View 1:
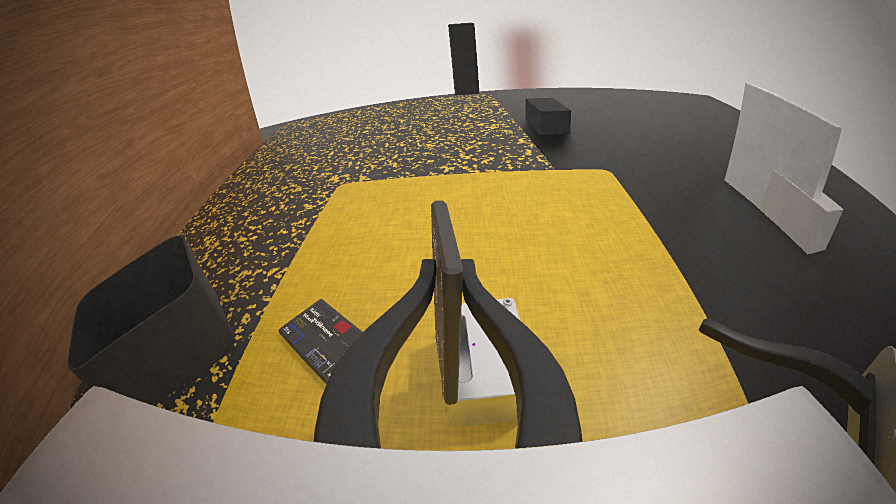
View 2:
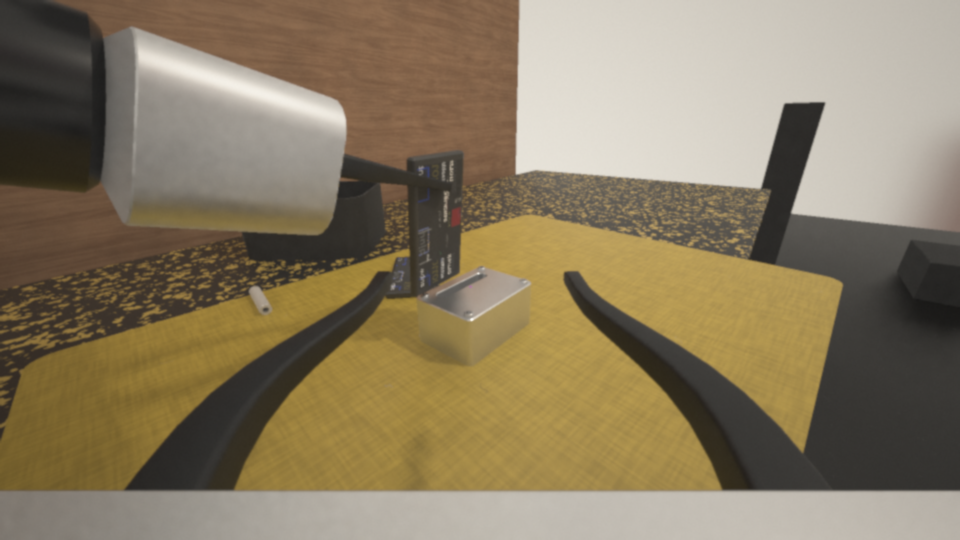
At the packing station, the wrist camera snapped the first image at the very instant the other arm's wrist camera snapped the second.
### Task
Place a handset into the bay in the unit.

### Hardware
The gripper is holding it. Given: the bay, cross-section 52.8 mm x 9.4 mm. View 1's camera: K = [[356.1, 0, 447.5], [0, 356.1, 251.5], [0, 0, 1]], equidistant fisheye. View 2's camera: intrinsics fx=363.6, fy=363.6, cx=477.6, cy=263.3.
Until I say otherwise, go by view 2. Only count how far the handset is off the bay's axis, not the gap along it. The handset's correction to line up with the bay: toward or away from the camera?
Away
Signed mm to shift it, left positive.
-20 mm
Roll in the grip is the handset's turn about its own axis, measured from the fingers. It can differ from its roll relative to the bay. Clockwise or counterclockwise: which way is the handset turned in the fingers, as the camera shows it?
counterclockwise
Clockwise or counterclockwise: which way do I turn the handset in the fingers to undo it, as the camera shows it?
clockwise
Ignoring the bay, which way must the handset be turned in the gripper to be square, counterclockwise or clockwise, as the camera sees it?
It must be turned clockwise in the gripper.
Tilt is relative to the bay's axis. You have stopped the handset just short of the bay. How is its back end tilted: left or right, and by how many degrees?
Right, 4°
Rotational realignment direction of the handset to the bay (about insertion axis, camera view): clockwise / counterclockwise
clockwise
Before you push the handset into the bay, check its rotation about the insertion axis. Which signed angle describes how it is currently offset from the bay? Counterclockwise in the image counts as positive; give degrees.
+4°
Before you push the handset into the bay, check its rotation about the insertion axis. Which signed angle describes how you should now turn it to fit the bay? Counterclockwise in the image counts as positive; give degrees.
-4°
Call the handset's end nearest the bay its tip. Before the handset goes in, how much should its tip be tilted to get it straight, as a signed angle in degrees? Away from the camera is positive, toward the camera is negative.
-4°
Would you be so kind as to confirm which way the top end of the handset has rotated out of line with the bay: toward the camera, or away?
Toward
